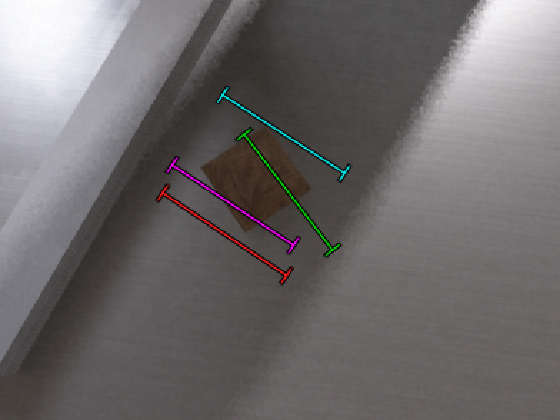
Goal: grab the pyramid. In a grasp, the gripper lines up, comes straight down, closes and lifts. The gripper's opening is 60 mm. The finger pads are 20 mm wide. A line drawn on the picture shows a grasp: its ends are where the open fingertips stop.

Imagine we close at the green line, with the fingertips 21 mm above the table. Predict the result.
It's held firmly, and lifts cleanly.
